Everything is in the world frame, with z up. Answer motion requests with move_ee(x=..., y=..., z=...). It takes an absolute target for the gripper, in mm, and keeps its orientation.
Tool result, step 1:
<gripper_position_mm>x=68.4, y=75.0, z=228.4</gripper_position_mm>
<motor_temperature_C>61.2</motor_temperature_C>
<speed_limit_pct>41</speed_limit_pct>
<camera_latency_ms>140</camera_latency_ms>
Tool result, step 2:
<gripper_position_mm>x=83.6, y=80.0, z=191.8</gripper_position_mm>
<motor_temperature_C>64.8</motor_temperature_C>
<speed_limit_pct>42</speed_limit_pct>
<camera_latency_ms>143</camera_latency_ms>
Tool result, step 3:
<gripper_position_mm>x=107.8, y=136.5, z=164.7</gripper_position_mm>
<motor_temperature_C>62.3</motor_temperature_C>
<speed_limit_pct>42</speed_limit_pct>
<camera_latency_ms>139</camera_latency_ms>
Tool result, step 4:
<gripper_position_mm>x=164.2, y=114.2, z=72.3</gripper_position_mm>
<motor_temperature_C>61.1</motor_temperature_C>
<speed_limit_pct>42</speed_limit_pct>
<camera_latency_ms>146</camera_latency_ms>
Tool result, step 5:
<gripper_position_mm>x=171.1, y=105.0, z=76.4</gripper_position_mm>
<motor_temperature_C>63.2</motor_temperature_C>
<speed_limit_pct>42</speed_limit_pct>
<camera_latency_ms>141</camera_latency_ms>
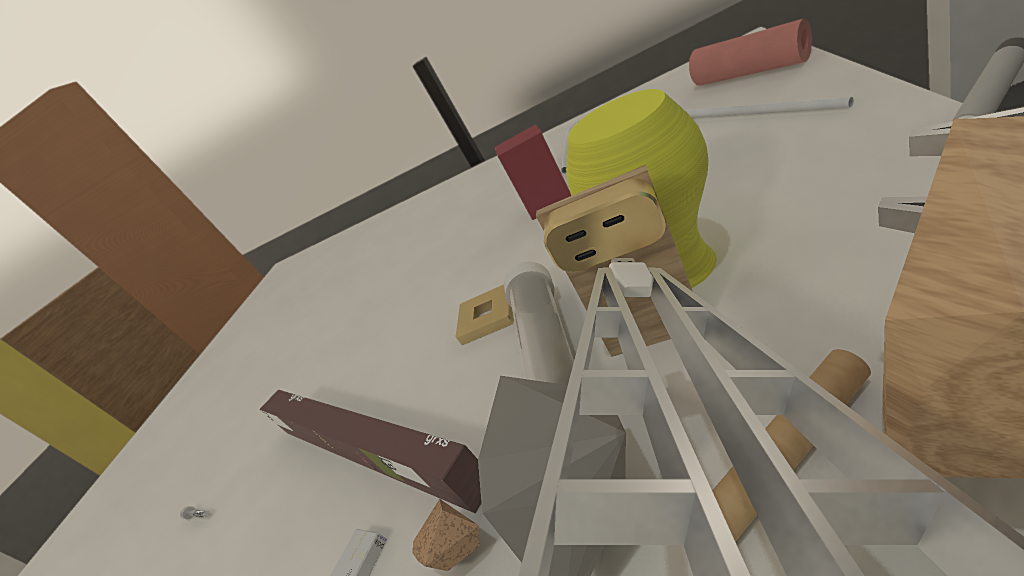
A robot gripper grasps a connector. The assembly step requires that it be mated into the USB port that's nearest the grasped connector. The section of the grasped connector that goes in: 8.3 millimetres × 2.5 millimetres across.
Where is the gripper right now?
x=171.1, y=105.0, z=76.4
